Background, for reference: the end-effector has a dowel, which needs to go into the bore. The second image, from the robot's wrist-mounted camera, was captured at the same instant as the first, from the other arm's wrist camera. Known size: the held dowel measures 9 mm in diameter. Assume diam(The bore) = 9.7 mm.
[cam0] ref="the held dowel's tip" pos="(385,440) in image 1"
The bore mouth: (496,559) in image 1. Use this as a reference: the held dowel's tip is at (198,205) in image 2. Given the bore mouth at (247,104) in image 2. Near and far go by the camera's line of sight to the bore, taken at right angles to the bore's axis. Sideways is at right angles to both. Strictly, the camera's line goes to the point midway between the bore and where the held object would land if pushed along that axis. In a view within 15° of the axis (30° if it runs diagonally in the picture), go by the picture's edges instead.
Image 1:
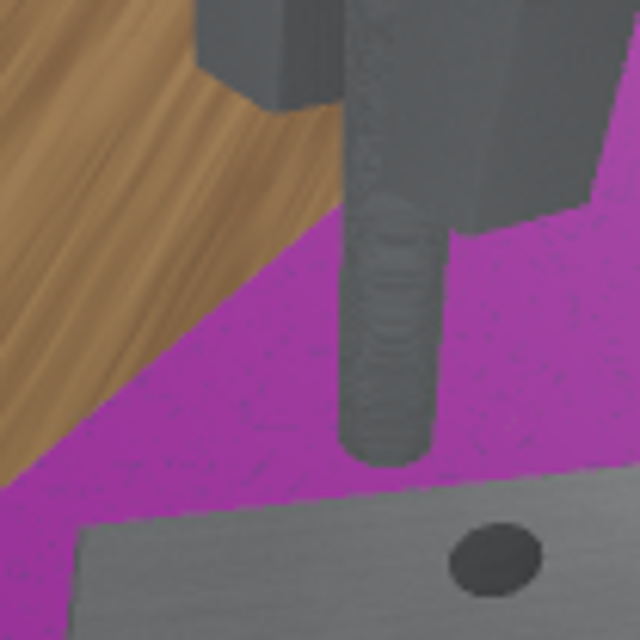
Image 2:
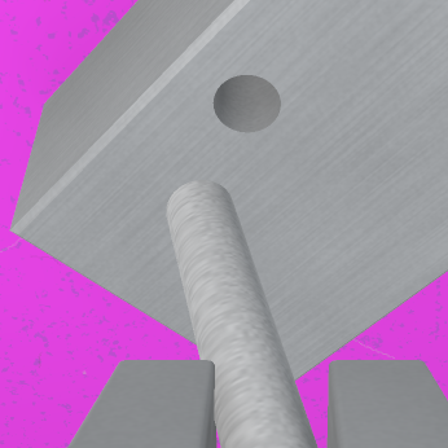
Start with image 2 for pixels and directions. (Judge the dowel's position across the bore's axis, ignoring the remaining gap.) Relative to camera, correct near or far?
Near

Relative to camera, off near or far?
Far

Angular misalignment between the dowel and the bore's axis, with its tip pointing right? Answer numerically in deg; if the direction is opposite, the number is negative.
-10

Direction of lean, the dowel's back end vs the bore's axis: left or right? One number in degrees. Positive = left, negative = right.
-10

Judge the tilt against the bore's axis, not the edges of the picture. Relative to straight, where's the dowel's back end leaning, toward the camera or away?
It's leaning toward the camera.
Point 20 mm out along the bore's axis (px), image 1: (458,431)
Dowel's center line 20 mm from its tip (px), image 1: (392,296)
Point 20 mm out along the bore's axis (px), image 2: (244,190)
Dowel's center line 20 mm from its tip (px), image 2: (222,286)
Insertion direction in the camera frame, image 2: [0.00, -0.69, 0.72]
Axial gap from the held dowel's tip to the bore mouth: 17.9 mm
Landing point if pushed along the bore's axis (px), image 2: (204,128)
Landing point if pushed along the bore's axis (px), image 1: (424,554)

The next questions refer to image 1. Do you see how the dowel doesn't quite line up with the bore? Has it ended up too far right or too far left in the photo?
It's ended up too far left.
